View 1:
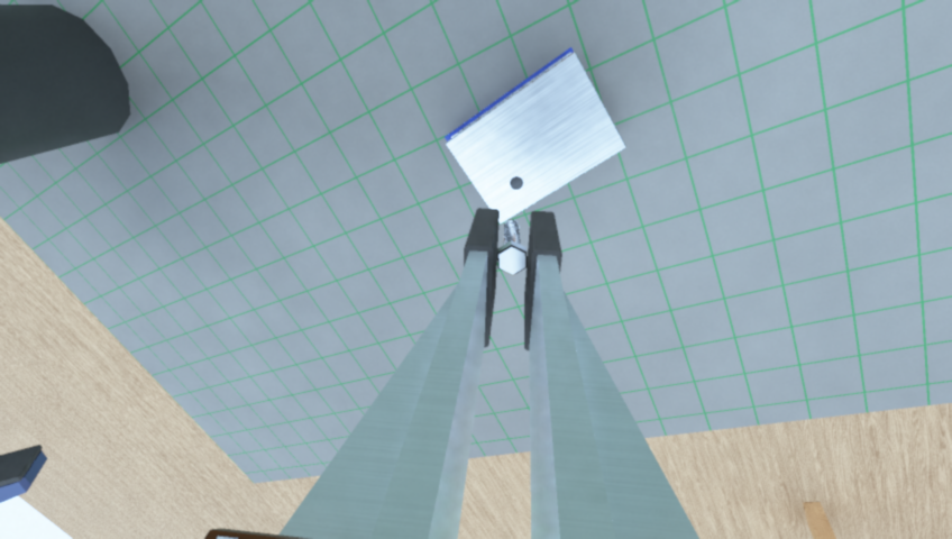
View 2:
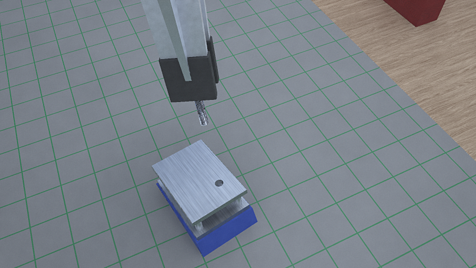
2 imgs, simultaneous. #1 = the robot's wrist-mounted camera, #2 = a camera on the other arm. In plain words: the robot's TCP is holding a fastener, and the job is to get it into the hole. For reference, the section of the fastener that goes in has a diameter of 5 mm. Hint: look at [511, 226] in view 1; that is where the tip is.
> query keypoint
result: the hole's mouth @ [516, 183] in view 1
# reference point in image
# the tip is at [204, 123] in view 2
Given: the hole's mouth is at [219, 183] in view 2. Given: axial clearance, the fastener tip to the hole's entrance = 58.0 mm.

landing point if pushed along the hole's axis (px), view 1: [515, 182]
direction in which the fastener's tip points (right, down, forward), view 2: [0.13, 0.73, 0.67]
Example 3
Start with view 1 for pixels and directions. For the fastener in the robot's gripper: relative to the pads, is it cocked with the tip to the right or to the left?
left
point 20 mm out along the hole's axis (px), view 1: [515, 195]
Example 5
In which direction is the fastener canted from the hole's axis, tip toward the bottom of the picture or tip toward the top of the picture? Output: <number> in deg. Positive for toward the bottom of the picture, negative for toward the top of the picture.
+1.3
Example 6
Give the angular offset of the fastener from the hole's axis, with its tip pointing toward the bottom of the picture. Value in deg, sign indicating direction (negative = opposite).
+1.3
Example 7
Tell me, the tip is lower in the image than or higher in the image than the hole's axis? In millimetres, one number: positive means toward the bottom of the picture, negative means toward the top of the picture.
-0.5
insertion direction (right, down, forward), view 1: [0.10, -0.42, 0.90]
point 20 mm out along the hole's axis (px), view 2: [214, 164]
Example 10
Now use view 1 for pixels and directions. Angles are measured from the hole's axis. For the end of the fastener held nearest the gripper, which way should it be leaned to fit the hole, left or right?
left
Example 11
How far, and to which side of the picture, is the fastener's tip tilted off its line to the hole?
1.9° to the left
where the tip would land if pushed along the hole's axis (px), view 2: [218, 183]
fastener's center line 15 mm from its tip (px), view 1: [511, 242]
